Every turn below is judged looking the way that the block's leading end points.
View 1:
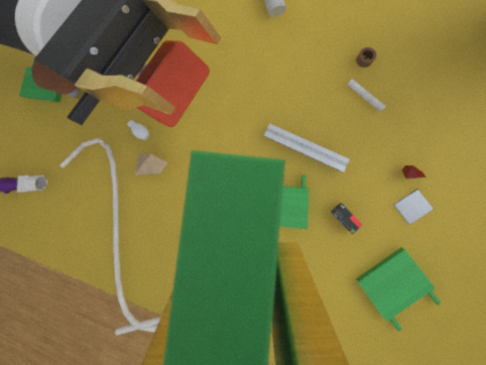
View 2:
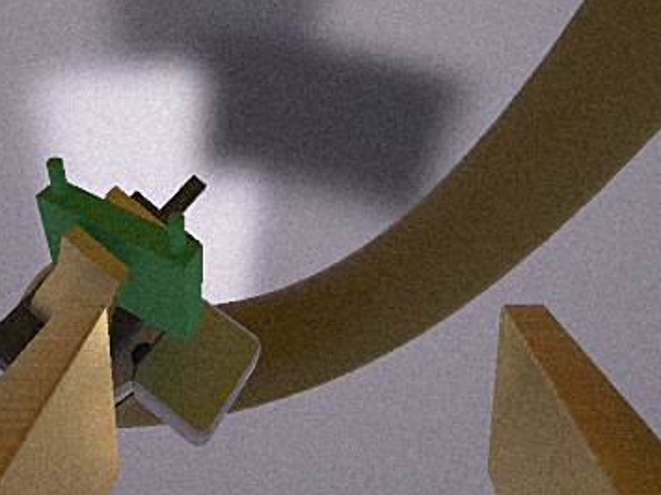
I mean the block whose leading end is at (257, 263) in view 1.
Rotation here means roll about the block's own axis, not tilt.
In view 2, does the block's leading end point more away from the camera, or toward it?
toward

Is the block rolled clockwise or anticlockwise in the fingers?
clockwise

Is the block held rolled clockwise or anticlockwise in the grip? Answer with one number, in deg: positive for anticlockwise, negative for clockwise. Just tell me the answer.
-6
